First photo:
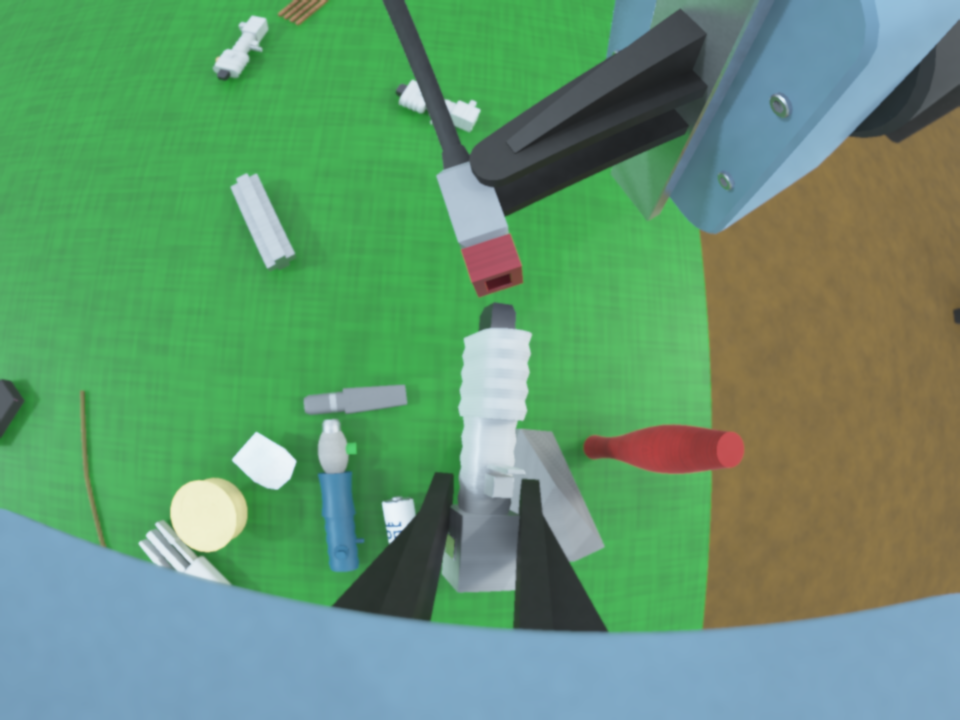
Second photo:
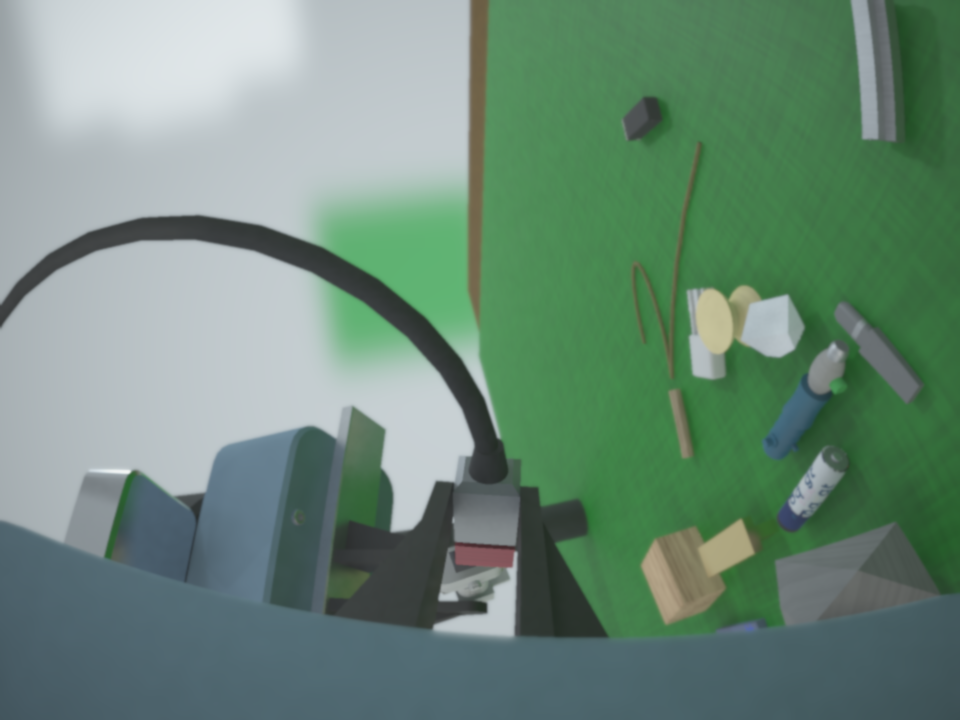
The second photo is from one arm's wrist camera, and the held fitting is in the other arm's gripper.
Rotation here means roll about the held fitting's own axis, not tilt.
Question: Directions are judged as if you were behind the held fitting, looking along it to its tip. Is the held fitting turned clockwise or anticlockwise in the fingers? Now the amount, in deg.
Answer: clockwise, 22 degrees

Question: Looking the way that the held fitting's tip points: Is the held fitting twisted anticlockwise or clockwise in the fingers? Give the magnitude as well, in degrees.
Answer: clockwise, 22 degrees

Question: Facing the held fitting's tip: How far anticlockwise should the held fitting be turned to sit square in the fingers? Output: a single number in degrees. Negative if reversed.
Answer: -22
